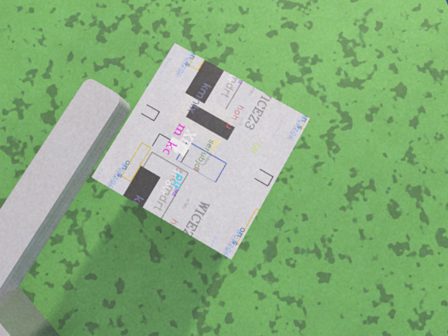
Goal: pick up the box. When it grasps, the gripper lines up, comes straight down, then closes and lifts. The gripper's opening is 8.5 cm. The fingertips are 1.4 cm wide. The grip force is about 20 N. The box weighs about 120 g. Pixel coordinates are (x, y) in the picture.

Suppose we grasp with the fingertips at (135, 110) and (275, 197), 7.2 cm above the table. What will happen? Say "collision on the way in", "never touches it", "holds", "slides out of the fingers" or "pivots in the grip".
holds
